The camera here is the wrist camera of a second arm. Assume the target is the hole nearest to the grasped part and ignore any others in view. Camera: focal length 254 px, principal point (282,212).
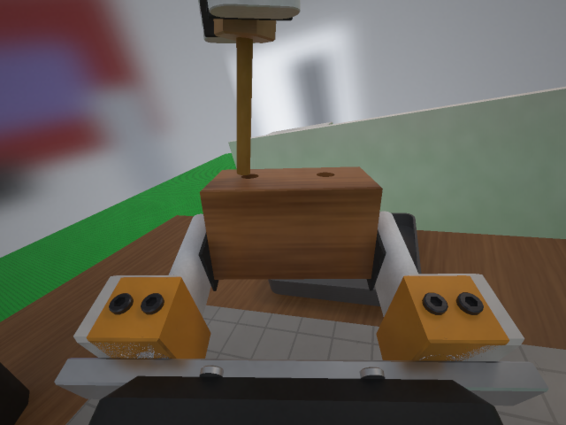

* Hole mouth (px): (250,176)
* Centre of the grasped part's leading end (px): (243,173)
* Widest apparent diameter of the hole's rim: 18 px
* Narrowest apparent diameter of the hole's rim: 5 px
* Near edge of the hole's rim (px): (250,178)
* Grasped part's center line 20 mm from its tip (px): (244,116)
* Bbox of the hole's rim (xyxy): [241, 174, 258, 178]
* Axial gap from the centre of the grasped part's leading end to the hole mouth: 1.5 mm
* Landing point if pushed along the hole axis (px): (243,177)
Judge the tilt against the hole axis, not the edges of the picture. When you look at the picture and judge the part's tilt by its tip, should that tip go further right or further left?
The tip should go further right.
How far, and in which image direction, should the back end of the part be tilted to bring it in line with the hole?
6° to the left
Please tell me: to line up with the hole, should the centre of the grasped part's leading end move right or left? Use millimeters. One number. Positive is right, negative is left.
2.3
